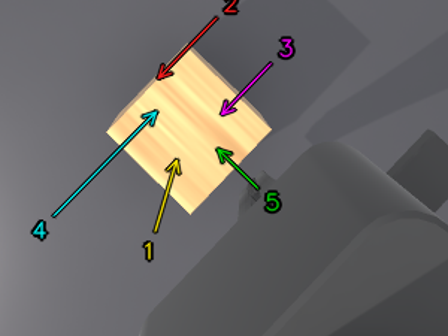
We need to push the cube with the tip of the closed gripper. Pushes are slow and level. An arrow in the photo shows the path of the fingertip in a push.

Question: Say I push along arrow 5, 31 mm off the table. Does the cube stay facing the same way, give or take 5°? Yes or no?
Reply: Yes
